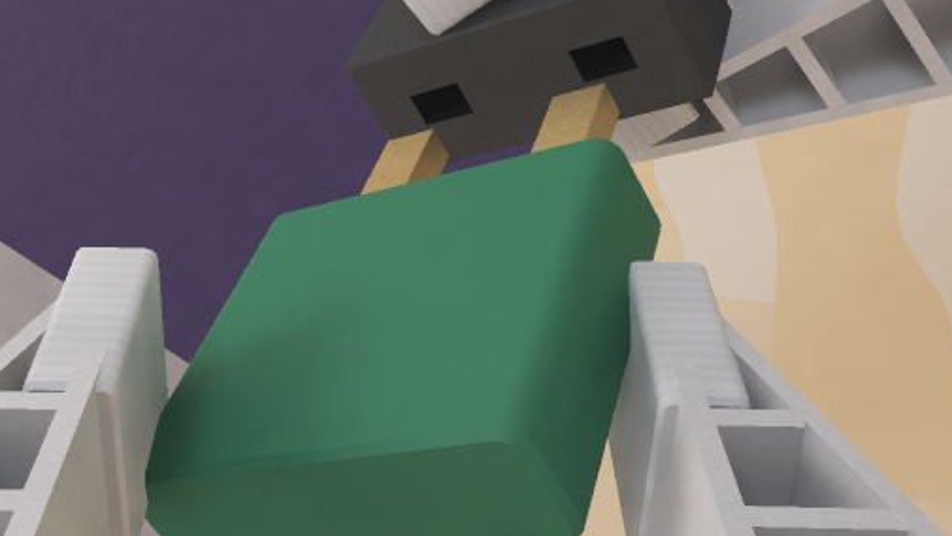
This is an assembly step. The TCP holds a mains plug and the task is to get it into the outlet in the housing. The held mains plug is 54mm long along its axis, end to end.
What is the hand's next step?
It's lined up and straight, so slide it straight in.
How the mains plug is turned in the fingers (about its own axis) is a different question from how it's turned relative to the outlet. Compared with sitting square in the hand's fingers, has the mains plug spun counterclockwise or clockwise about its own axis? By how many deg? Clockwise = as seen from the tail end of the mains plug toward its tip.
Counterclockwise, 32 degrees
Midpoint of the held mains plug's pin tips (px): (500, 124)
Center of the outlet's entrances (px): (519, 82)
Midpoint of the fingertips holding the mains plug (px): (390, 342)
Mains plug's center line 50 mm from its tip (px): (351, 471)
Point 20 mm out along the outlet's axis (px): (473, 189)
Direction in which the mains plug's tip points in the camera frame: [0.30, -0.60, 0.74]
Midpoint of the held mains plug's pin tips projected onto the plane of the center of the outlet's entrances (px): (519, 81)
